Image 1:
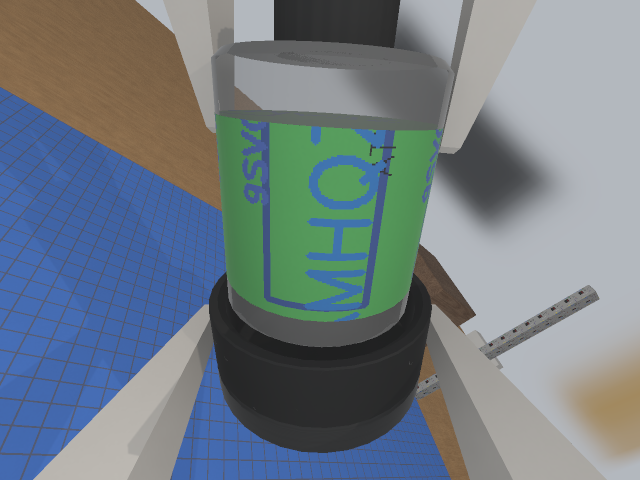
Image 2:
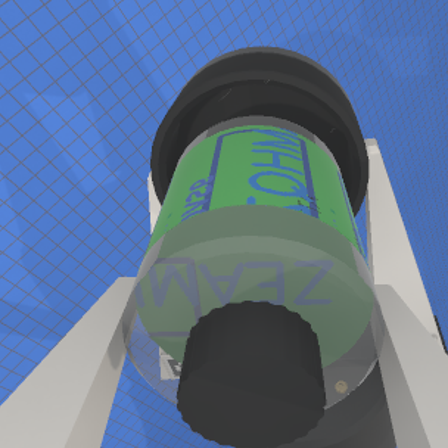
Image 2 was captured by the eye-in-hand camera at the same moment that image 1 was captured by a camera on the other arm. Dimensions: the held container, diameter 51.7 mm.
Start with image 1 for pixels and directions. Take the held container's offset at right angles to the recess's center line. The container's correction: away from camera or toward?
Away from the camera.
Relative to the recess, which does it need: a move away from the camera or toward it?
away
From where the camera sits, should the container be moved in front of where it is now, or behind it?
behind
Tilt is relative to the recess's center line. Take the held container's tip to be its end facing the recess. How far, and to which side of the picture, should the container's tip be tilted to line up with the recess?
3° to the right
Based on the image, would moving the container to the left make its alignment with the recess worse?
Yes
